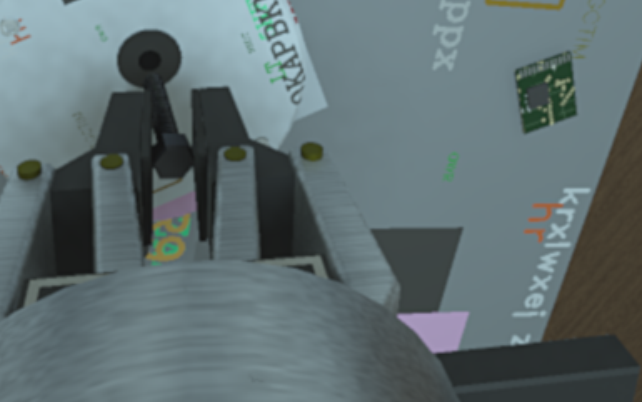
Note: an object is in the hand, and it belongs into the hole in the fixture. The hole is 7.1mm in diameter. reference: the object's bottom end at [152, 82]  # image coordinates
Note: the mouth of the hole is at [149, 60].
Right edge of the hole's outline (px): [161, 59]
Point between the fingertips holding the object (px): [172, 128]
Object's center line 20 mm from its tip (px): [164, 125]
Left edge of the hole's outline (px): [138, 62]
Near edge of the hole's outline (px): [148, 50]
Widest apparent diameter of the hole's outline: 24 px
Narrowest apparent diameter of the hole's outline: 21 px
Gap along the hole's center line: 0.0193 m
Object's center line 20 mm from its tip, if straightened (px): [157, 122]
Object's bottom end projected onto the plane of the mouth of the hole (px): [148, 50]
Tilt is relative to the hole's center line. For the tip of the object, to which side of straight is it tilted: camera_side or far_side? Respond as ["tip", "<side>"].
["tip", "camera_side"]
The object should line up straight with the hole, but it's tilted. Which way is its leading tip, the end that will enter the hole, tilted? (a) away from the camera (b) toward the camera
b
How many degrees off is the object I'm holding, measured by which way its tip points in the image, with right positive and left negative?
-4°
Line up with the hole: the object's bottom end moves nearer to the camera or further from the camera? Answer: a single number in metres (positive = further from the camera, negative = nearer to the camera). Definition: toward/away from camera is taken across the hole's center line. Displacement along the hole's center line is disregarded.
0.0036
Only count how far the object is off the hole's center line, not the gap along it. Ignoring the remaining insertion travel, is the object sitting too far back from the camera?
No.
